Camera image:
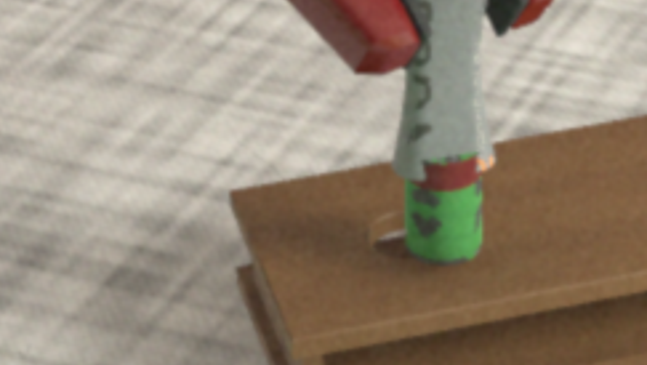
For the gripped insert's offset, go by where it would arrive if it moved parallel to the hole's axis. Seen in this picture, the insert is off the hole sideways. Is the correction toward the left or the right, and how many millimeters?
Toward the left, 4.6 mm
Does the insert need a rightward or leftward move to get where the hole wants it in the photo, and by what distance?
Leftward, 4.6 mm
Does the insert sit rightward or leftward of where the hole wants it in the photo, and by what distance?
Rightward, 4.6 mm
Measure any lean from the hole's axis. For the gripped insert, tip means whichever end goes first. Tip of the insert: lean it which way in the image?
Right
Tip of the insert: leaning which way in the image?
Left
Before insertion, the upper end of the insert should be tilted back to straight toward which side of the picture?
Left
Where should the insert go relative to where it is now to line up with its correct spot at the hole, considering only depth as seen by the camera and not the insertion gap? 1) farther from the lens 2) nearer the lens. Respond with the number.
1
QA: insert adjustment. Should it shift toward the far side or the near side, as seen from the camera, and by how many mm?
Far side, 7.8 mm
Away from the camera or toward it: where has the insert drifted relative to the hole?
Toward it
